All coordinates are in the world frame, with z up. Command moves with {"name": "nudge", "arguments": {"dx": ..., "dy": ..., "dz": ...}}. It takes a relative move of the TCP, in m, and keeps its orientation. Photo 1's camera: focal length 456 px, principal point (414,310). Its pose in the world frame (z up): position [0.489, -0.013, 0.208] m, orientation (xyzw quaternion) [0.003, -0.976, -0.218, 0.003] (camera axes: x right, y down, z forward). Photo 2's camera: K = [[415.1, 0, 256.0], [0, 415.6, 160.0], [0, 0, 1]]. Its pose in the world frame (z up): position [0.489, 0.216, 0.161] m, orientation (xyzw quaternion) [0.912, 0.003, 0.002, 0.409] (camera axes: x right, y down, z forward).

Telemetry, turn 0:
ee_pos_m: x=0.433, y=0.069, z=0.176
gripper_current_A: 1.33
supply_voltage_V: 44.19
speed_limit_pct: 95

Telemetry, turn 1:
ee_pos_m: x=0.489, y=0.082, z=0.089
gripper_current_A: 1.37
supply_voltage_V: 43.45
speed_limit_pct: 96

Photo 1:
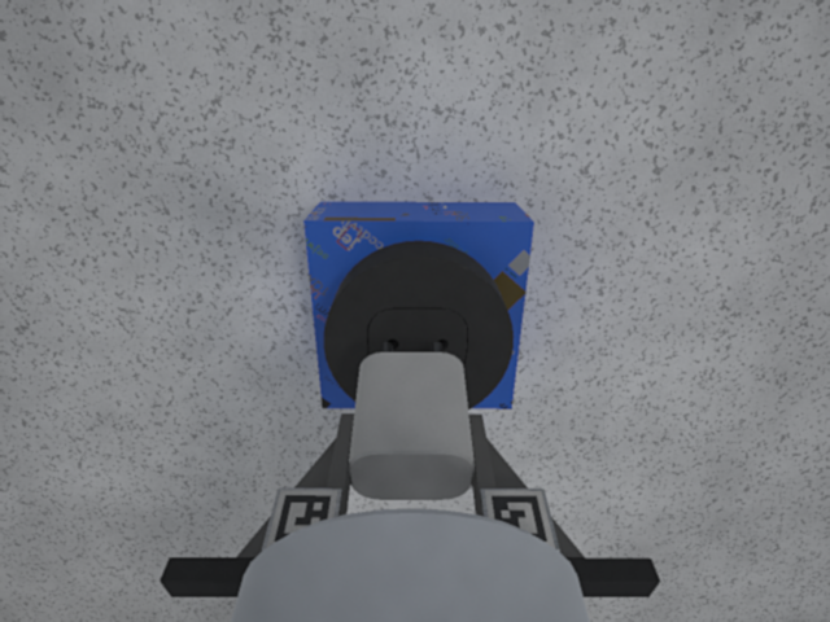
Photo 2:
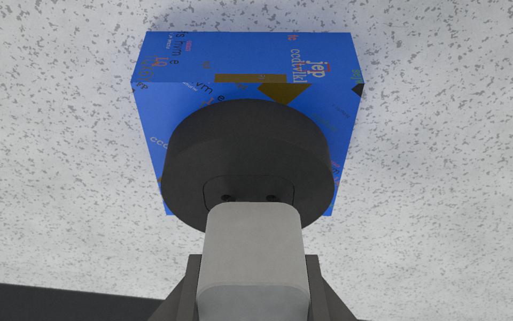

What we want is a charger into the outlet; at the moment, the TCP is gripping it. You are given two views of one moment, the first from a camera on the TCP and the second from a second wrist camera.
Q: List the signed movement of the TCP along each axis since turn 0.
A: x=0.056, y=0.013, z=-0.087

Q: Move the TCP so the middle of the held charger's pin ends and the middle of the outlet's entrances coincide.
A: {"name": "nudge", "arguments": {"dx": -0.002, "dy": 0.000, "dz": -0.001}}

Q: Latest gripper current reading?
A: 1.37 A
